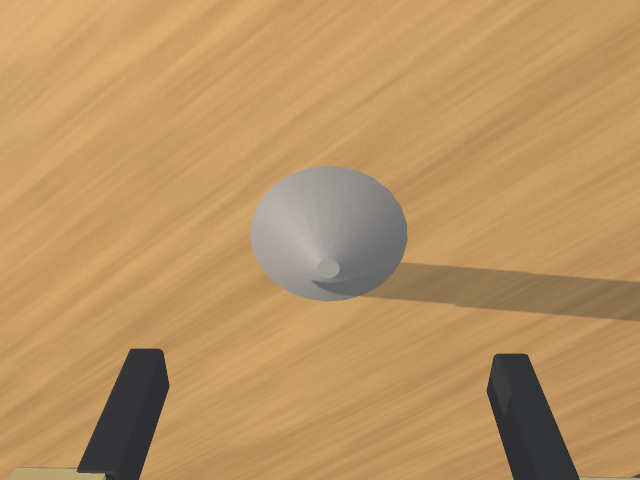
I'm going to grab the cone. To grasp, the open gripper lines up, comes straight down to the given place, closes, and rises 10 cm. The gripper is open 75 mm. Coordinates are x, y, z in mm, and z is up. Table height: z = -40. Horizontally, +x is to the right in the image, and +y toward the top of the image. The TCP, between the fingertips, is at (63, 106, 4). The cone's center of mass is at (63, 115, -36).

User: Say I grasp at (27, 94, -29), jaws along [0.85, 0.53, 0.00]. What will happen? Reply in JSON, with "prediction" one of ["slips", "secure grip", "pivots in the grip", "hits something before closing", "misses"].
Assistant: {"prediction": "hits something before closing"}
